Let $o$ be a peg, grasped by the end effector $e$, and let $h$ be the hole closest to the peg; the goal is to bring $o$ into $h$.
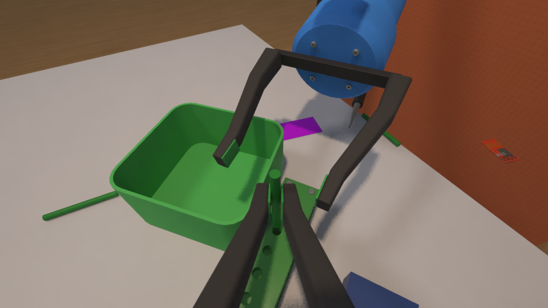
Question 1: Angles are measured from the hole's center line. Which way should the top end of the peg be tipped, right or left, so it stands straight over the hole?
It should be tipped right.
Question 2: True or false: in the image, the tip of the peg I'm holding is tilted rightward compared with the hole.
True
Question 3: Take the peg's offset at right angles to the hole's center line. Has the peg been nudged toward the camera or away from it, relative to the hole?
Away from it
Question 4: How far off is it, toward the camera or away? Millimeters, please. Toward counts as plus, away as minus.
-1 mm
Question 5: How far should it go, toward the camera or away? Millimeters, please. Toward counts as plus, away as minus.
+1 mm
